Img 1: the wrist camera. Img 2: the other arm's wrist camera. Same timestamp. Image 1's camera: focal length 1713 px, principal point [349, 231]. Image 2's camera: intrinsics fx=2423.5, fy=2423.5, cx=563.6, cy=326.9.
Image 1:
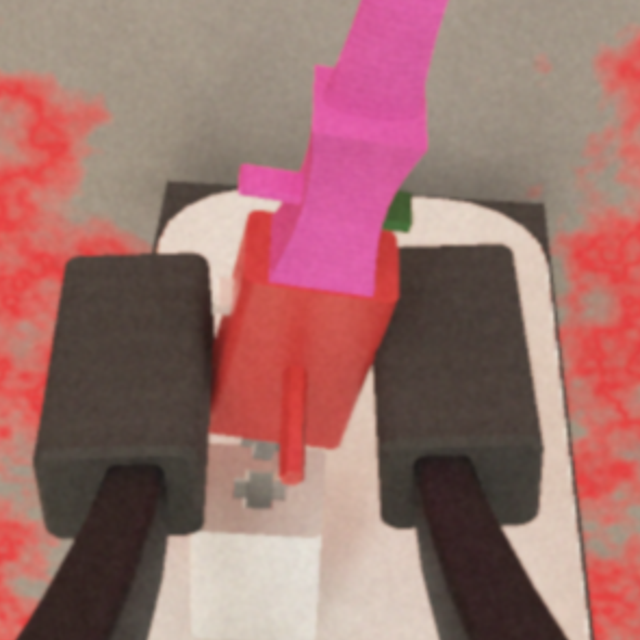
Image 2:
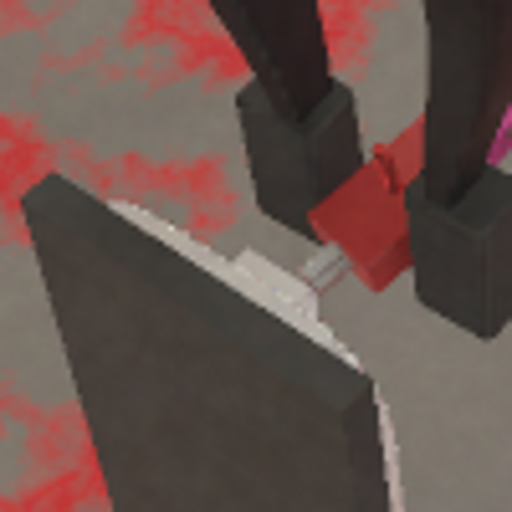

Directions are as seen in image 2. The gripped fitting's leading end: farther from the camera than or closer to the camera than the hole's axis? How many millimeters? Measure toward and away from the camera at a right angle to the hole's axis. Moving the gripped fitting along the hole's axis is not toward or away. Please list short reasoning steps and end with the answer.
Image 2: tip at [309, 284], hole at [285, 297]
Image 1: tip at [262, 441], hole at [259, 489]
Let g be the gap along the axis, d the offset away from image 2's camera, and s the offset downward in image 2
s ≈ 0.7 mm
In image 2 it looks 2.9 mm out along the axis: 0.91 g - 0.4 d = 2.9
In image 1 it looks 3.7 mm out along the axis: 0.73 g + 0.6 d + 0.33 s = 3.7
Solving: g = 3.7 mm, d = 1.2 mm
Final answer: Farther, 1.2 mm
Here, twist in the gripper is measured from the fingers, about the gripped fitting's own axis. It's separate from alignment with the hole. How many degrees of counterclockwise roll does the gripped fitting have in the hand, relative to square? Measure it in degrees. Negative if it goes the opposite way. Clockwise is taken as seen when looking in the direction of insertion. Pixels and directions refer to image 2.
-2
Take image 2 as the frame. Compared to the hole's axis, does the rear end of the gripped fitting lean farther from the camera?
No
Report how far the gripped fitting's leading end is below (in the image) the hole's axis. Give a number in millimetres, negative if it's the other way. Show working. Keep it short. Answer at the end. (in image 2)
Tip at [309, 284], hole at [285, 297]
Gap along the axis ≈ 3.7 mm
Pushed straight in, it lands at [286, 305]
Its miss has a component of 6.8 px down in the image
Scale that way ≈ 9.16 px/mm
Offset = 6.8 / 9.16 = 0.7 mm
Final answer: 0.7
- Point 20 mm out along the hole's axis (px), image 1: [265, 284]
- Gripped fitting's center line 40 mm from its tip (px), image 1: [379, 76]
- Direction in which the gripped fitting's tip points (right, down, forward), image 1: [-0.22, 0.64, 0.73]
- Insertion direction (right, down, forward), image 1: [-0.05, 0.82, 0.57]
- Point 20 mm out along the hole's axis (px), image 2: [404, 187]
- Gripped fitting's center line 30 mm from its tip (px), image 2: [507, 110]
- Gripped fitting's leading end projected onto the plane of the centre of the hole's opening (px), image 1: [261, 477]
